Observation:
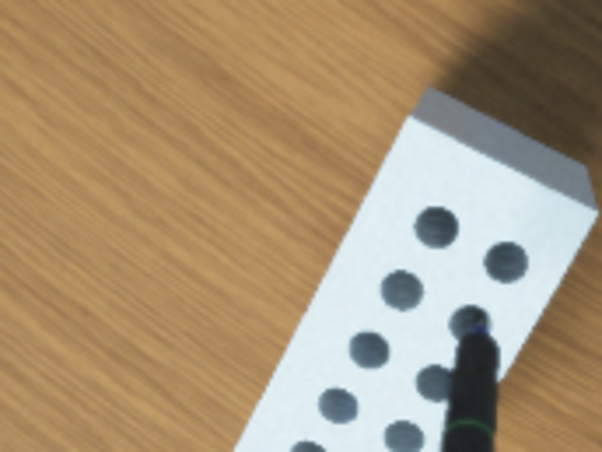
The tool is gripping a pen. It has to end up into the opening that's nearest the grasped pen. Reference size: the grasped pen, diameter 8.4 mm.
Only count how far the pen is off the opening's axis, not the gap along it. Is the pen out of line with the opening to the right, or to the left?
right
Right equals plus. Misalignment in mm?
2.1 mm
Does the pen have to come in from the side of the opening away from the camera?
No
